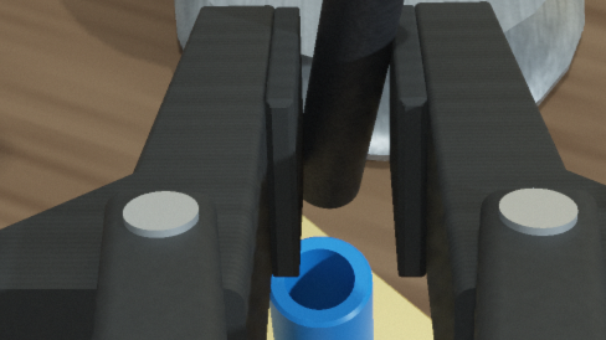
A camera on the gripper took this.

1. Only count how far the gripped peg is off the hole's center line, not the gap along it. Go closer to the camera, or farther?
Farther.

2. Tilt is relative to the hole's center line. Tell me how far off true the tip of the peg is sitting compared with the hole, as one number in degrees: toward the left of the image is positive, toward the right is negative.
8.6°

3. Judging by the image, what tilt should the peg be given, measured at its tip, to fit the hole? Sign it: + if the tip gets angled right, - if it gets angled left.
8.6°

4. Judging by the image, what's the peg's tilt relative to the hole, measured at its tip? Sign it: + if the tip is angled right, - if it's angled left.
-8.6°

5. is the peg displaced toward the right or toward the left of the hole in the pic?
toward the right
